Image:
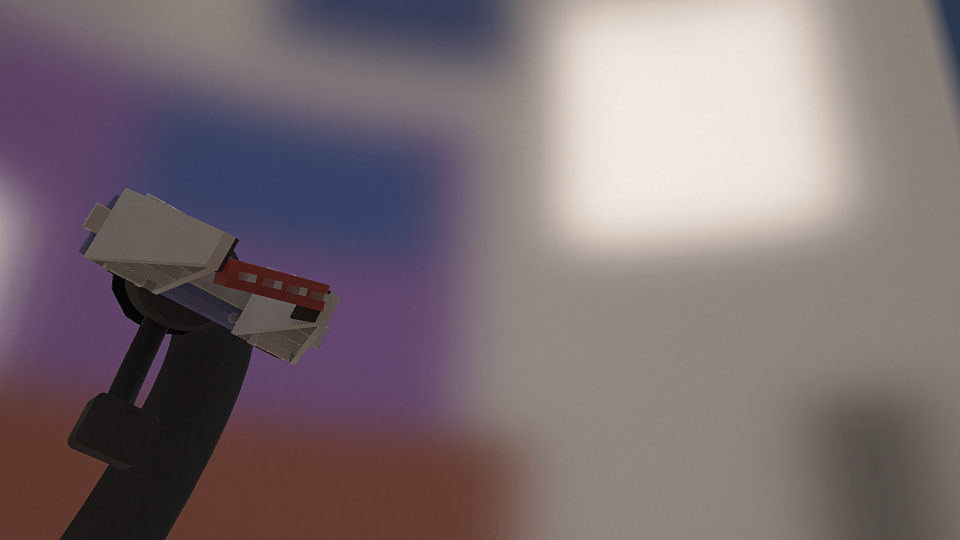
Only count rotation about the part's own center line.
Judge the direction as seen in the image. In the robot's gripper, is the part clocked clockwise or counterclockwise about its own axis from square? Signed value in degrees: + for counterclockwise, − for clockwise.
14
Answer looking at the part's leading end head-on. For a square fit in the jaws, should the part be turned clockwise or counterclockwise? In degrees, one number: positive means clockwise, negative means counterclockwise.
14
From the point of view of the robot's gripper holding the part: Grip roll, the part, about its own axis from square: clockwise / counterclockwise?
Clockwise
